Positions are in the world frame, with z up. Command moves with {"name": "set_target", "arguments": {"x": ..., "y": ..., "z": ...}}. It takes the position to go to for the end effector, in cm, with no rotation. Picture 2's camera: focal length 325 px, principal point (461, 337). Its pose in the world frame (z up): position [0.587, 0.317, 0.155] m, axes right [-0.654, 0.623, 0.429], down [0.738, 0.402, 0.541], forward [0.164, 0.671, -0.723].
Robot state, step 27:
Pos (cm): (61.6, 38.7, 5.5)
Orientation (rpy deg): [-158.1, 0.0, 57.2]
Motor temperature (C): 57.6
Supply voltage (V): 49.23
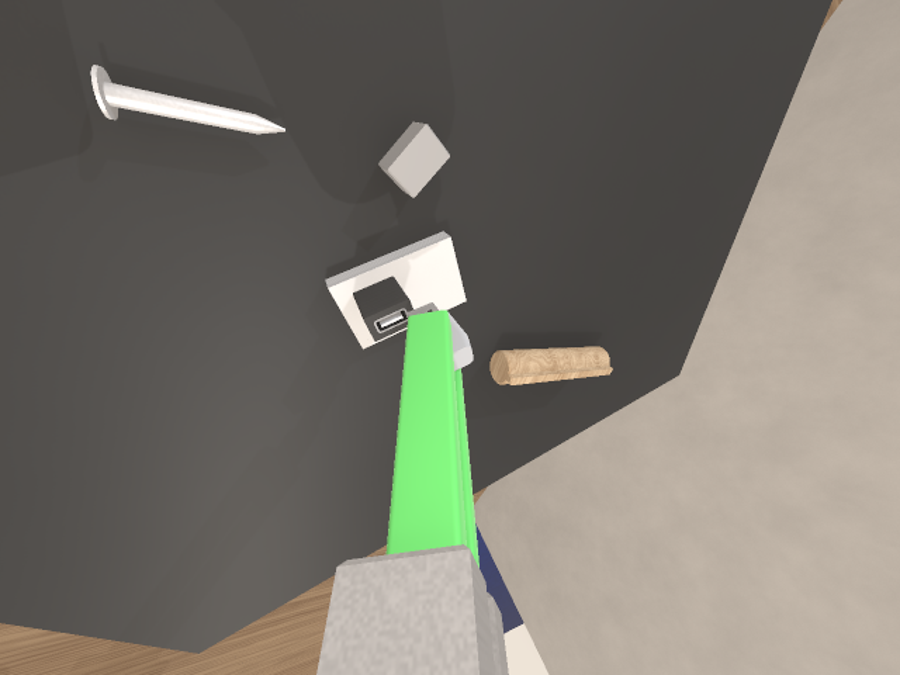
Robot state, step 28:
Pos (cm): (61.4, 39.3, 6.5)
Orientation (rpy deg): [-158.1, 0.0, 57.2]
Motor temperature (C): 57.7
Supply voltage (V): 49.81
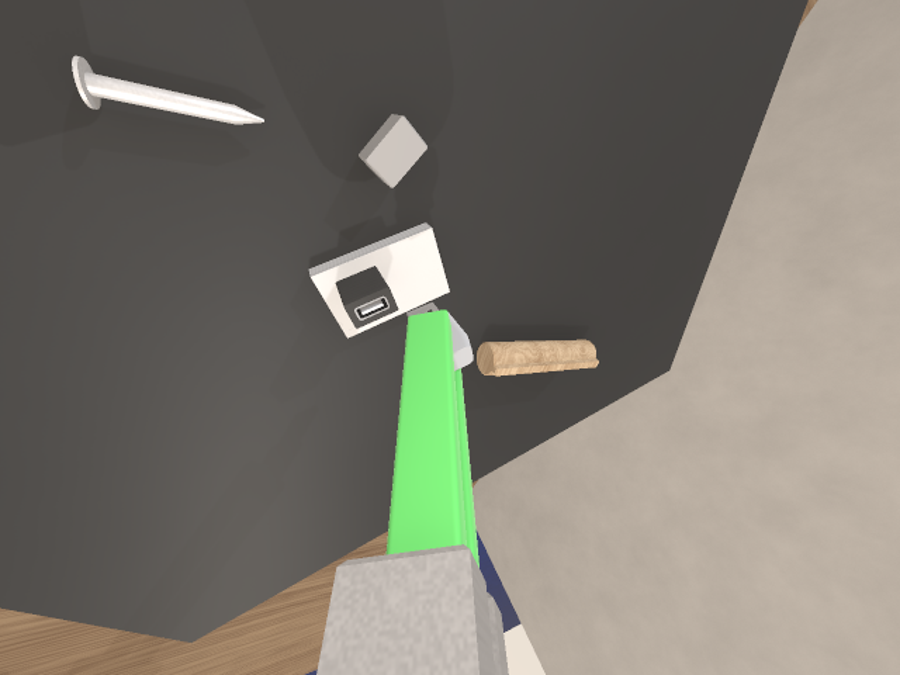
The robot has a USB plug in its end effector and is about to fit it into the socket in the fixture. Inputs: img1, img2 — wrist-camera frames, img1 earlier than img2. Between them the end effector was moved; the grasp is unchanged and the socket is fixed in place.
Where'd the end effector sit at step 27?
(61.6, 38.7, 5.5)

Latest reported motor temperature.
57.7 C

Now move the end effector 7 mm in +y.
{"name": "set_target", "arguments": {"x": 61.4, "y": 40.0, "z": 6.5}}
